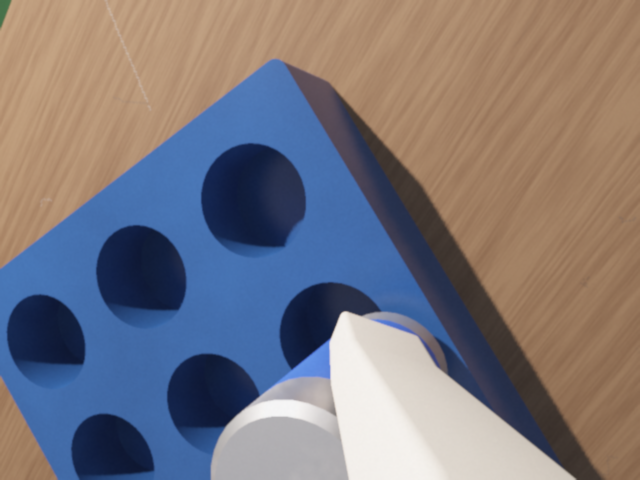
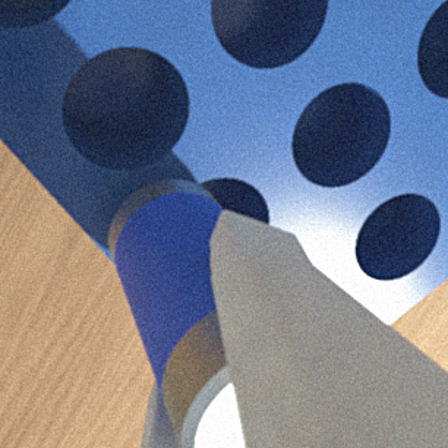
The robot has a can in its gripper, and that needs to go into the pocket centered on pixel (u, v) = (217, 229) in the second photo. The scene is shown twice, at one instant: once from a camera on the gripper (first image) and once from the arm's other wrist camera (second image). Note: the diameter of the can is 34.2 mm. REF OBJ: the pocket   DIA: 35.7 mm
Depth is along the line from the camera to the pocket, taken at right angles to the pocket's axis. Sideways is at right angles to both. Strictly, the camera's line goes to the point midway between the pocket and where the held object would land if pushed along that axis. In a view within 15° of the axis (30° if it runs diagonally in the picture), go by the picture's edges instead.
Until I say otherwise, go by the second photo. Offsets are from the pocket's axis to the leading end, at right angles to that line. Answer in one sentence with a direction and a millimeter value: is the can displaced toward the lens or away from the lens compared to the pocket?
It is displaced 13 mm toward the lens.
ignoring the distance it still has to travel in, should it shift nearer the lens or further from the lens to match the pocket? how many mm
further from the lens, 13 mm
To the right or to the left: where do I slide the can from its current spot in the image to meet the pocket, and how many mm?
To the right, 14 mm
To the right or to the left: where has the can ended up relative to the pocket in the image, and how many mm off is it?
To the left, 14 mm
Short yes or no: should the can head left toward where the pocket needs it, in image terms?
No
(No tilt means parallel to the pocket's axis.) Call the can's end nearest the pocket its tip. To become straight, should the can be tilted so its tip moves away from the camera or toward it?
It should be tilted so its tip moves away from the camera.
